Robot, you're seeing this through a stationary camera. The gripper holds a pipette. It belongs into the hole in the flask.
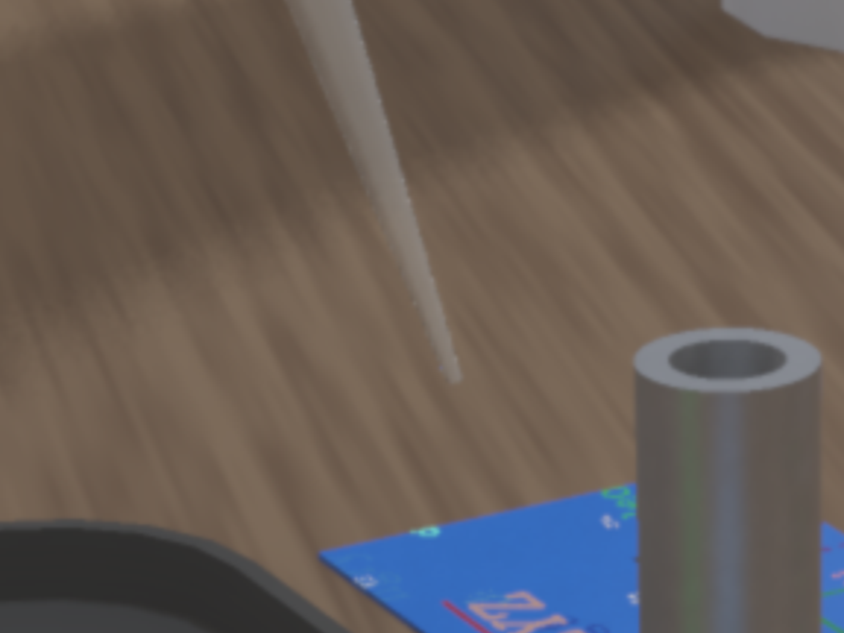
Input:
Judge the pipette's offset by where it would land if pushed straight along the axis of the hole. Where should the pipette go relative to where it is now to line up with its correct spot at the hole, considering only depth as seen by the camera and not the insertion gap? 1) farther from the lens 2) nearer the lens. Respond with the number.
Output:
1

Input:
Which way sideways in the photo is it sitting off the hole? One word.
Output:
left

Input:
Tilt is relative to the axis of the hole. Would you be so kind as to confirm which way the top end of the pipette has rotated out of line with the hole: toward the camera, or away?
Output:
Away

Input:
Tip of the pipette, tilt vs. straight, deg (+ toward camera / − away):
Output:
18.0°

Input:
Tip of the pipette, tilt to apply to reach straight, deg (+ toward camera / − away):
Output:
-18.0°

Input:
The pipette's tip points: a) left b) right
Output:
b

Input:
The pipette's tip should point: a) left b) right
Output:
a

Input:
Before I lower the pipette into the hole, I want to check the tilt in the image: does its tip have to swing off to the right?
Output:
No
